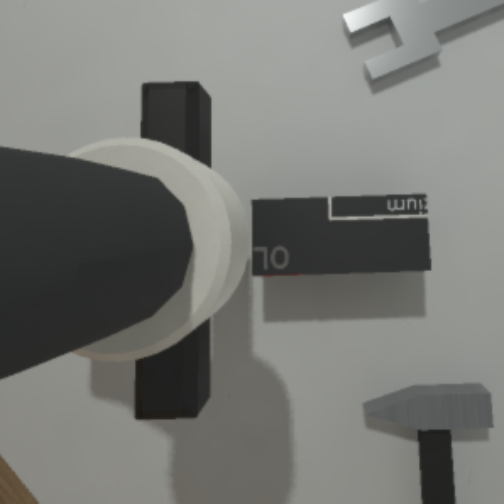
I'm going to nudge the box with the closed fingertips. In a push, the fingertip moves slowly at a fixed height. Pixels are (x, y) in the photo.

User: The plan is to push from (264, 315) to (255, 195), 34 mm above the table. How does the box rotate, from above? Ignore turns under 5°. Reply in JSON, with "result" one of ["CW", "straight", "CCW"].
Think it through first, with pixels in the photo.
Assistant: In the photo, it goes mostly up.
The center of mass is at (338, 234).
The push's line passes left of the center of mass.
Pushing up, left of the center of mass, turns it clockwise.
Answer: {"result": "CW"}
